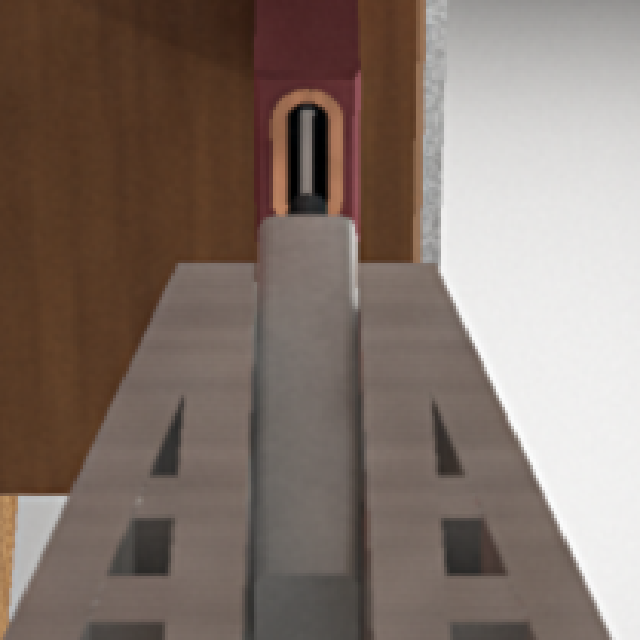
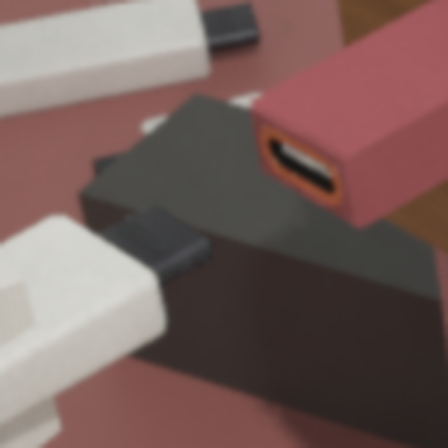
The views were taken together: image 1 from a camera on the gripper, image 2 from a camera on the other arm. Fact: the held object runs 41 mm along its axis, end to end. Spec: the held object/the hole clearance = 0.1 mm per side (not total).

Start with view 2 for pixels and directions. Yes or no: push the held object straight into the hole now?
Yes. It's lined up and straight, so push it straight in.
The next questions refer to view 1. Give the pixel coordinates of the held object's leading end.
(307, 250)
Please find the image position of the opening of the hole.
(307, 160)
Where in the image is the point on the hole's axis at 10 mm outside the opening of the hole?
(307, 237)
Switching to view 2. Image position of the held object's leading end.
(183, 231)
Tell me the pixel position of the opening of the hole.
(301, 166)
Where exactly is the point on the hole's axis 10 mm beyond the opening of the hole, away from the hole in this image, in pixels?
(203, 221)
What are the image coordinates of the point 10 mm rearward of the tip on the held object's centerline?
(81, 288)
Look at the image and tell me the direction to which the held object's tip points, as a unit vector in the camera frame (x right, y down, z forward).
[0.75, -0.50, 0.44]
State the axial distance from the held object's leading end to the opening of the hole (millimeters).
12 mm
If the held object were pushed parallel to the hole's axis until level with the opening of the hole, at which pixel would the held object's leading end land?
(300, 165)
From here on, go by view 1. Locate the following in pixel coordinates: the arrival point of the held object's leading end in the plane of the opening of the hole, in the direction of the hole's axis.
(307, 159)
